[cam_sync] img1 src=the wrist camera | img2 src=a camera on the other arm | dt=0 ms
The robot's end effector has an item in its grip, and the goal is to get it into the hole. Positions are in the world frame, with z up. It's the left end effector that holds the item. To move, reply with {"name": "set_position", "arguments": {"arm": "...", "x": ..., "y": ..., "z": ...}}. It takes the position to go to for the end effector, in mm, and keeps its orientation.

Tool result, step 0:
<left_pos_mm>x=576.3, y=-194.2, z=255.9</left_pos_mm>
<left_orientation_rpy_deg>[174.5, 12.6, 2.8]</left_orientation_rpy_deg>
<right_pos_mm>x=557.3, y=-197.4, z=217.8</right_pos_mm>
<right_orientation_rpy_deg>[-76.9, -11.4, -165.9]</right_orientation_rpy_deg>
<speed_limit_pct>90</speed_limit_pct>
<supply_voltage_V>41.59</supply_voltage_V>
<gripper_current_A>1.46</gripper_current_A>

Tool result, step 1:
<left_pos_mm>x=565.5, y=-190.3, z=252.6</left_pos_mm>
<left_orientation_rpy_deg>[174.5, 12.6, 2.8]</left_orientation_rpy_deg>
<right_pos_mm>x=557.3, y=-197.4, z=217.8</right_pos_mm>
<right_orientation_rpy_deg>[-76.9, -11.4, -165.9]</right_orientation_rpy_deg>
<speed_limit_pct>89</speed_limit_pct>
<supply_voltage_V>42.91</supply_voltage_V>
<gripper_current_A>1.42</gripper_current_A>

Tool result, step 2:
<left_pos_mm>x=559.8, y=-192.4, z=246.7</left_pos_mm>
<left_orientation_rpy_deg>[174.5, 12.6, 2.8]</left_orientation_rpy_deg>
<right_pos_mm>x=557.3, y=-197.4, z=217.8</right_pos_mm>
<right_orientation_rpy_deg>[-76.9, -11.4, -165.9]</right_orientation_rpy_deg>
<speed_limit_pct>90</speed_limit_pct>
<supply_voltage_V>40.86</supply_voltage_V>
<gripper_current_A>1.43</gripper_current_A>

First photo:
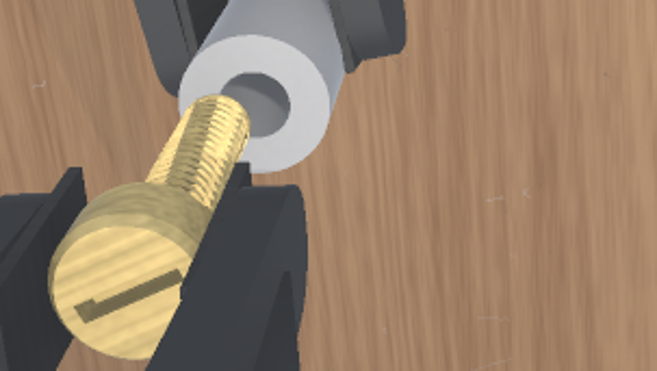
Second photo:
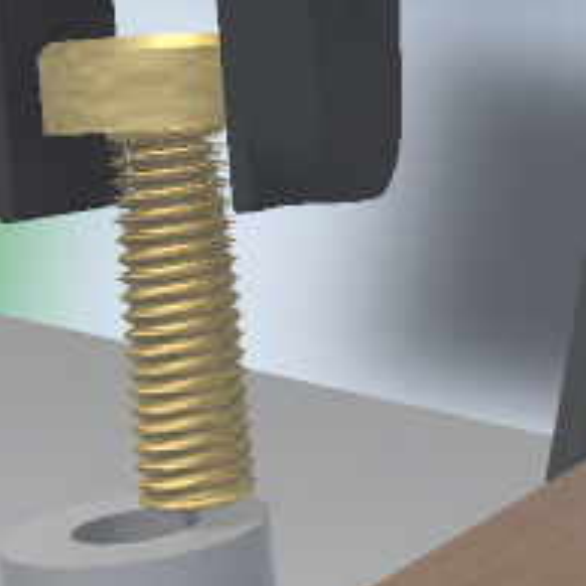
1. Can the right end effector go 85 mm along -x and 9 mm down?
{"name": "set_position", "arguments": {"arm": "right", "x": 472.3, "y": -197.4, "z": 208.8}}
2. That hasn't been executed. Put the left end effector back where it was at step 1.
{"name": "set_position", "arguments": {"arm": "left", "x": 565.5, "y": -190.3, "z": 252.6}}
